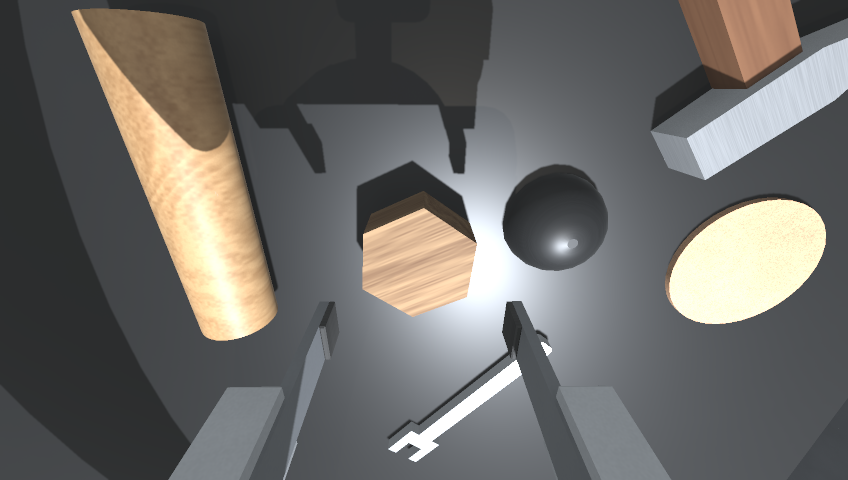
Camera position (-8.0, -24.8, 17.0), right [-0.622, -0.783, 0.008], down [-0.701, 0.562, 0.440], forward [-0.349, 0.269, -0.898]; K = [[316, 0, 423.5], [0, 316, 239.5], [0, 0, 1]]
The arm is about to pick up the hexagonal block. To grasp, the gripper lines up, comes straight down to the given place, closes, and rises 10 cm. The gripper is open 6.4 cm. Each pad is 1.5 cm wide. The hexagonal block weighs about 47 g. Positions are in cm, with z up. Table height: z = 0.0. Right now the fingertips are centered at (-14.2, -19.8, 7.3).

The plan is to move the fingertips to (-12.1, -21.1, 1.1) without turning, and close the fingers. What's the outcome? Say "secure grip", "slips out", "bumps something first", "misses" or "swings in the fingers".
slips out

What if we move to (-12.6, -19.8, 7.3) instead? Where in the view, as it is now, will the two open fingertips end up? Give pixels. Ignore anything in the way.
(306, 290) and (480, 290)

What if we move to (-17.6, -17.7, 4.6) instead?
(369, 342) and (492, 342)
